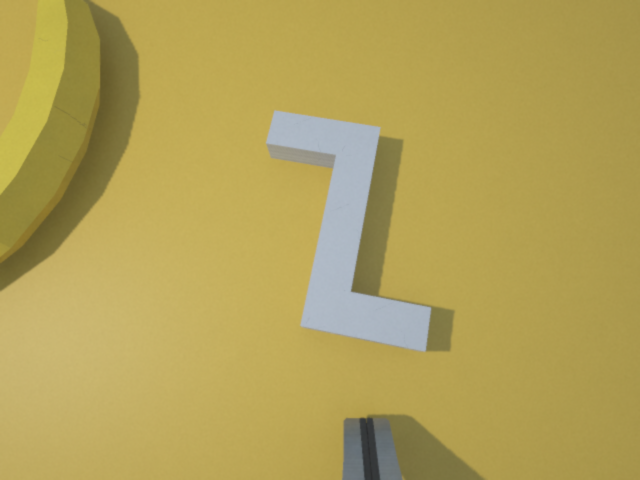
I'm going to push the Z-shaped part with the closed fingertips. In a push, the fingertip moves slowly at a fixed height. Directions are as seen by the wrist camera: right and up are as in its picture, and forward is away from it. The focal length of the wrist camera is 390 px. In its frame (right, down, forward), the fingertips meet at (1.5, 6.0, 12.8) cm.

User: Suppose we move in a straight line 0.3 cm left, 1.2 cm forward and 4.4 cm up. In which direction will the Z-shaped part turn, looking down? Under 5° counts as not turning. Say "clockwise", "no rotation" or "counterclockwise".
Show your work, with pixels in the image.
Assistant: The push goes from (365, 421) to (352, 283).
In the image, it goes mostly up.
The center of mass is at (342, 225).
The push's line passes through the center of mass.
Pushing up, through the center of mass, slides it with almost no turn.
Answer: no rotation
